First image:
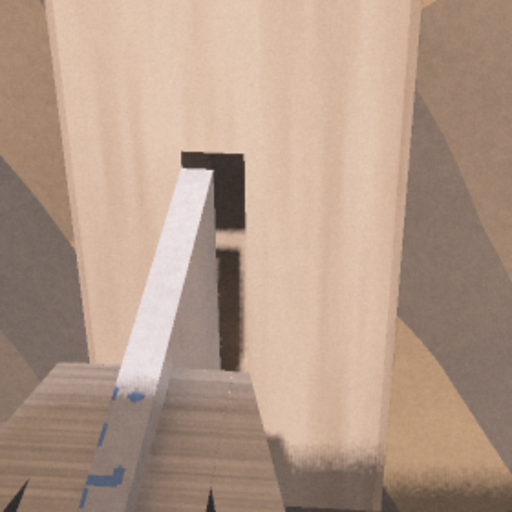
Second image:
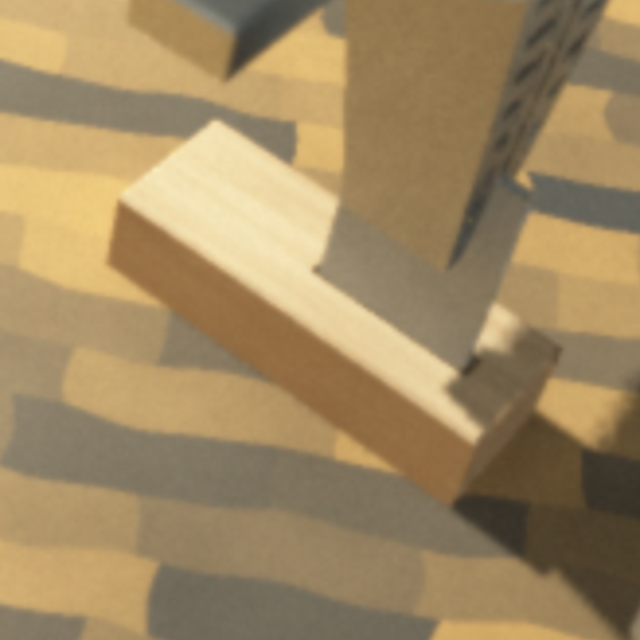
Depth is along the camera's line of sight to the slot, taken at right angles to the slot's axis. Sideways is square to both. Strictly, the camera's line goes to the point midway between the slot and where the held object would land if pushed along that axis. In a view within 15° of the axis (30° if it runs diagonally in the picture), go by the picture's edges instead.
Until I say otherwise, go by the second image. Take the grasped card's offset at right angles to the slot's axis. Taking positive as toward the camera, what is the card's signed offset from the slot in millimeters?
+1 mm
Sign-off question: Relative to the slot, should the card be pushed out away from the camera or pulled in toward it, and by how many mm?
Out away from the camera, 1 mm
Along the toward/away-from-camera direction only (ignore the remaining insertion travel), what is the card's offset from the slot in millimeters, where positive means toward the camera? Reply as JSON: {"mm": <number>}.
{"mm": 1}
